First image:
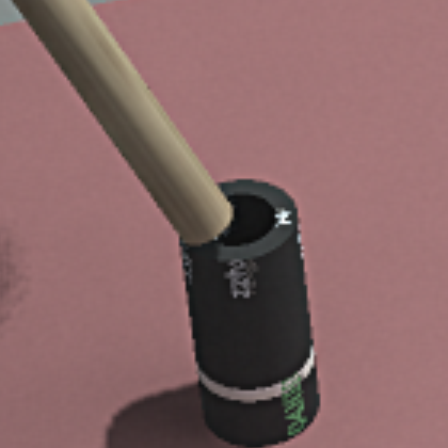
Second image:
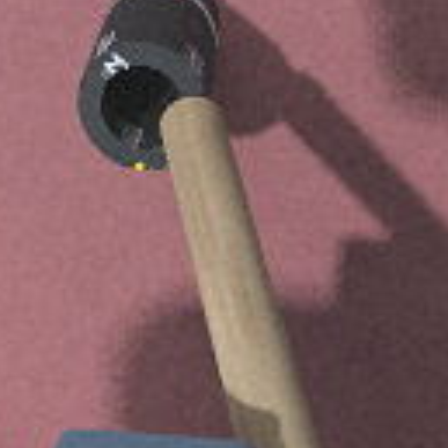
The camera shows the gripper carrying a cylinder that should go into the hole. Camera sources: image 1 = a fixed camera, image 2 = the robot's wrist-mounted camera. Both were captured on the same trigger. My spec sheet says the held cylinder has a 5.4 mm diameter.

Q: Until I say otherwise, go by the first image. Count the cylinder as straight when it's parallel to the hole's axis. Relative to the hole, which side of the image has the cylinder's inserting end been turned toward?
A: Right

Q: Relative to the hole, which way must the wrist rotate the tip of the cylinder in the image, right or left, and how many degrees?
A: Left, 22 degrees

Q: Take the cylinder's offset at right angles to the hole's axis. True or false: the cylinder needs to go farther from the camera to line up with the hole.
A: True

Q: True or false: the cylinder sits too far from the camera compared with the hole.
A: False

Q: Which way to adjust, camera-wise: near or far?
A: Far.

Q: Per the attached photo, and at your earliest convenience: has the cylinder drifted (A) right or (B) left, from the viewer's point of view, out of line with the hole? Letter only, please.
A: B

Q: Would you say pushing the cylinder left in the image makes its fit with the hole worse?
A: Yes

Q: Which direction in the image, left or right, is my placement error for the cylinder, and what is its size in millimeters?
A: Left, 2.9 mm
